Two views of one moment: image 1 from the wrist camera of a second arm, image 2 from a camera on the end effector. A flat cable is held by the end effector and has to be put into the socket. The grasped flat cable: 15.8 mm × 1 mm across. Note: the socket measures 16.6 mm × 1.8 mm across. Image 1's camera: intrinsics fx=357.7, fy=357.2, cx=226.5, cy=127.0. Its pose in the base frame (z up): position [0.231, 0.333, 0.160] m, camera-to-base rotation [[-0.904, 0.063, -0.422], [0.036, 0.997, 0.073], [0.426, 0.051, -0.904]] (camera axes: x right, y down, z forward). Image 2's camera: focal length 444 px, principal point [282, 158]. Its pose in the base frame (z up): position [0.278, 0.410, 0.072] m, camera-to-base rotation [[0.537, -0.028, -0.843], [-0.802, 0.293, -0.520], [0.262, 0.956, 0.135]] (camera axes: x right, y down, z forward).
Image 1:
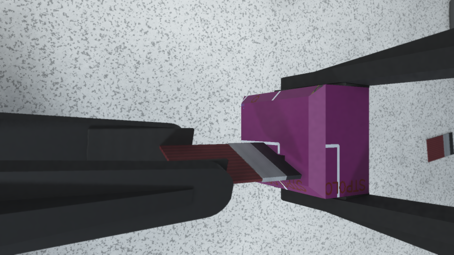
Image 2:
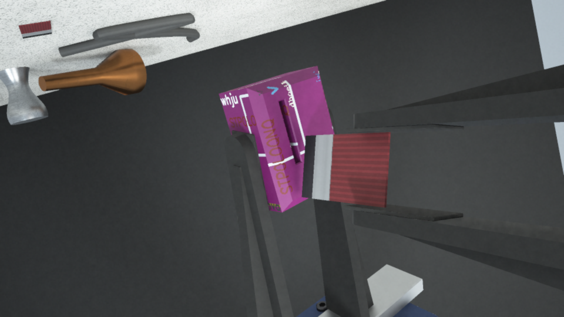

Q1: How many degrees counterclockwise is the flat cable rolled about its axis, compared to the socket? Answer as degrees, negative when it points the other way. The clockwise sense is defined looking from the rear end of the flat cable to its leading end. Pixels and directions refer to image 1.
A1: -24

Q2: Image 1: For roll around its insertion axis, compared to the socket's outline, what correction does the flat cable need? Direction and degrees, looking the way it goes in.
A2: Counterclockwise 24°

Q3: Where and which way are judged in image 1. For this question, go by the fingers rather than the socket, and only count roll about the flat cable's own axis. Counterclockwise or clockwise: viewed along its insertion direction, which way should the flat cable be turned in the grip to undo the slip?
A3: It should be turned counterclockwise in the grip.

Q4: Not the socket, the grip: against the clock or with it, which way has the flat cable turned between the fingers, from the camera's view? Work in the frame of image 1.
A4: with

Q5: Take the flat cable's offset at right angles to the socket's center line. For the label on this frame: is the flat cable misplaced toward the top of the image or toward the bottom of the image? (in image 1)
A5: Bottom

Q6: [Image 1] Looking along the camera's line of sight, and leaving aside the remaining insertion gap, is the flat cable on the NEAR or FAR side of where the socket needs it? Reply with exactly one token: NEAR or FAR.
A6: NEAR

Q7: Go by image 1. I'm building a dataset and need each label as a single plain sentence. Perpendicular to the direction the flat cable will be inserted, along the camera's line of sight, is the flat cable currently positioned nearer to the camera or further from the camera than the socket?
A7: It is positioned nearer to the camera.

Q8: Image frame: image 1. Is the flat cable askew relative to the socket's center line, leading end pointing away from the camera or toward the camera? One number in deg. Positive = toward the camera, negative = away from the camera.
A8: 0
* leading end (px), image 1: [280, 159]
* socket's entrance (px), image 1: [263, 156]
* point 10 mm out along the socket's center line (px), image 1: [229, 158]
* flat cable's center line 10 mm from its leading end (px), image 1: [243, 161]
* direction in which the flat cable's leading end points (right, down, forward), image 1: [0.88, 0.00, 0.48]
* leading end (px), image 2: [305, 166]
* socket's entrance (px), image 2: [290, 132]
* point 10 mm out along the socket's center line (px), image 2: [316, 130]
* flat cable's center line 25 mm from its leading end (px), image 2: [381, 169]
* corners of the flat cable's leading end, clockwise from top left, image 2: [305, 135], [308, 136], [304, 197], [301, 197]
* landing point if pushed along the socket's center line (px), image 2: [300, 166]
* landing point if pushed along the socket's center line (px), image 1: [287, 158]
